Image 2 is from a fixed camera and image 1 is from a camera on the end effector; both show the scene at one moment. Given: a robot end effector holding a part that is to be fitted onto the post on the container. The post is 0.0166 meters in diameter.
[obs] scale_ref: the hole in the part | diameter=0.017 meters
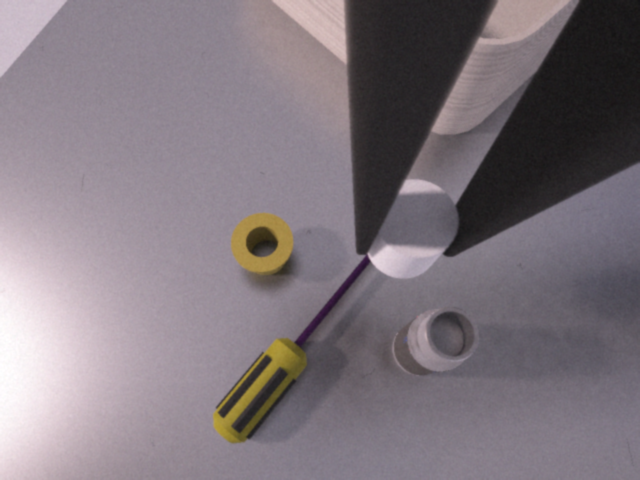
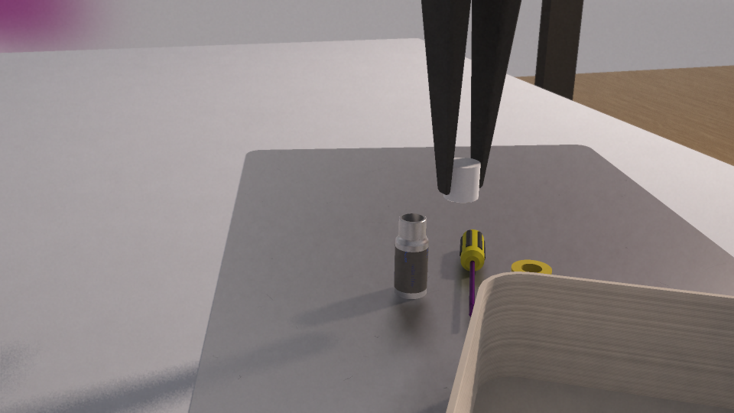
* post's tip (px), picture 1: (452, 333)
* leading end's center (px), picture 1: (401, 244)
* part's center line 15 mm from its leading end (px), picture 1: (411, 225)
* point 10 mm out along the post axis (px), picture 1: (462, 328)
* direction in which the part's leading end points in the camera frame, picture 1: [-0.01, 0.32, 0.95]
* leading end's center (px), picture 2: (460, 196)
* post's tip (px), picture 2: (412, 217)
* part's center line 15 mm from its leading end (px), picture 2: (462, 172)
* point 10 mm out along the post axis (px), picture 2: (413, 202)
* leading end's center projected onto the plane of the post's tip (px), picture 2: (459, 224)
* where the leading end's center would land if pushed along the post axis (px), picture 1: (391, 261)
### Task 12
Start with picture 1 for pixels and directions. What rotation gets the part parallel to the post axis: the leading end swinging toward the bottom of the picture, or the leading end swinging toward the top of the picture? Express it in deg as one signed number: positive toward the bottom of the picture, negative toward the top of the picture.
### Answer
0
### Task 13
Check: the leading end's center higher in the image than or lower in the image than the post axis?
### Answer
higher
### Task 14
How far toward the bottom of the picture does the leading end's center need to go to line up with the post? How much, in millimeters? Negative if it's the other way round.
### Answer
23
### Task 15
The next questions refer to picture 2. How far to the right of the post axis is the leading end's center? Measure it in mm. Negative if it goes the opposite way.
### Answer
28
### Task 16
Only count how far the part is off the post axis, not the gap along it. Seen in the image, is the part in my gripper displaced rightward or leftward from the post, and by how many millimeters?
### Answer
Rightward, 28 mm
